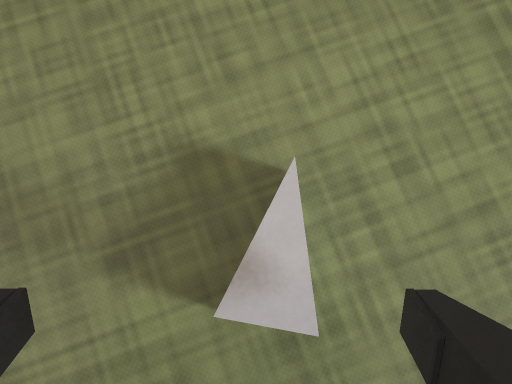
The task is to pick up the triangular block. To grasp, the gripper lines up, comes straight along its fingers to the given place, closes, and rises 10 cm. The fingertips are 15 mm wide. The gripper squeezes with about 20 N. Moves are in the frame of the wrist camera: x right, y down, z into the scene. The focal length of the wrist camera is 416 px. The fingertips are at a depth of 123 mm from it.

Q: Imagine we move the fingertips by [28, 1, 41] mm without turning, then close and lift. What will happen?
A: It's held firmly, and lifts cleanly.
